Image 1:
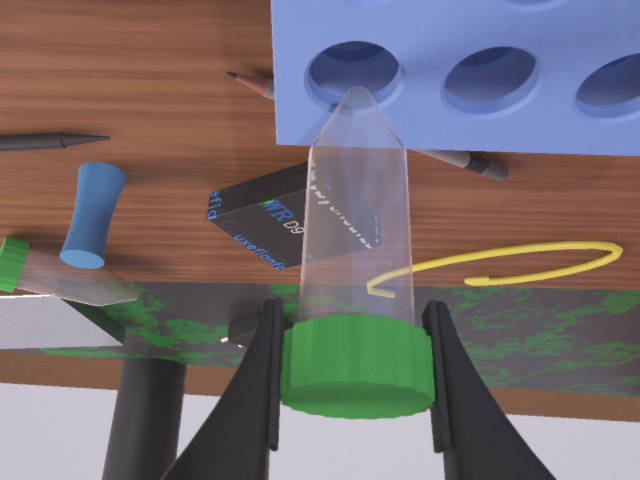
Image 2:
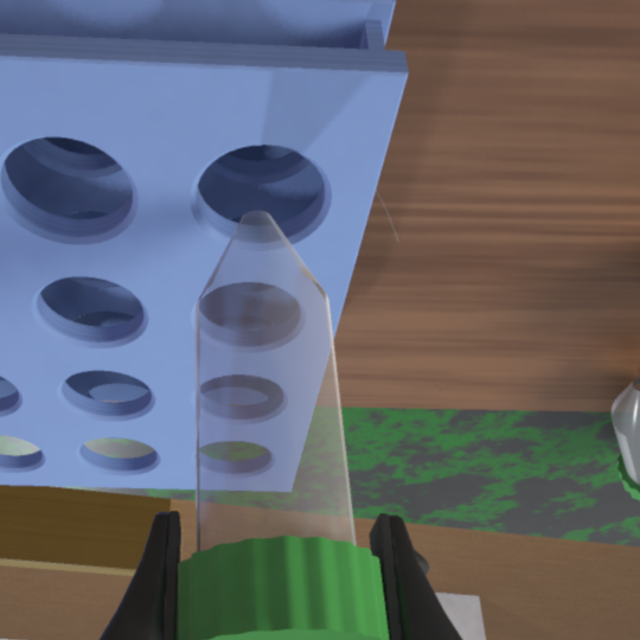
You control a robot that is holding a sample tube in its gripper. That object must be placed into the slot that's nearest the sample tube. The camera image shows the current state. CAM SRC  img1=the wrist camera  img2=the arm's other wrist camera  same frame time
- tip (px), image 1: (357,94)
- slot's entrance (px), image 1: (354,81)
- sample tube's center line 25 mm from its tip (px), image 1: (357,167)
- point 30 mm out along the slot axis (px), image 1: (357,168)
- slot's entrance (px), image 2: (260,201)
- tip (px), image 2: (256,221)
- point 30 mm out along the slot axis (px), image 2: (262,322)
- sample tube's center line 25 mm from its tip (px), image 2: (262,325)
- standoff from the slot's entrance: 5 mm
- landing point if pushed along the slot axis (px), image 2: (256,202)
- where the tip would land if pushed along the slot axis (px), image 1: (357,80)

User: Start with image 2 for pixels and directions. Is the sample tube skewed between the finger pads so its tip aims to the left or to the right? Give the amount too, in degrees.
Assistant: 2 degrees left

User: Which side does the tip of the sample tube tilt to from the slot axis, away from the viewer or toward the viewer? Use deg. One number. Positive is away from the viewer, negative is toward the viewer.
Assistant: -1

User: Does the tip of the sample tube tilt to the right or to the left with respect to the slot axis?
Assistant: left

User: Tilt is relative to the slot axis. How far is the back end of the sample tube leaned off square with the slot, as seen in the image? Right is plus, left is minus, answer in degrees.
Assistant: 2°

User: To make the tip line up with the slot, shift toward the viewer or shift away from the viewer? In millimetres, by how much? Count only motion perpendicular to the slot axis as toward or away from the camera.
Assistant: 0 mm

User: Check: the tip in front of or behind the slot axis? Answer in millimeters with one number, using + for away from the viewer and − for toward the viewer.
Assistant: 0

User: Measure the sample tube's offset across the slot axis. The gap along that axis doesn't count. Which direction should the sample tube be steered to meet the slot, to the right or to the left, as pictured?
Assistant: It should be steered to the right.

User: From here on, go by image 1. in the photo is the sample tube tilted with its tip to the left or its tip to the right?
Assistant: right
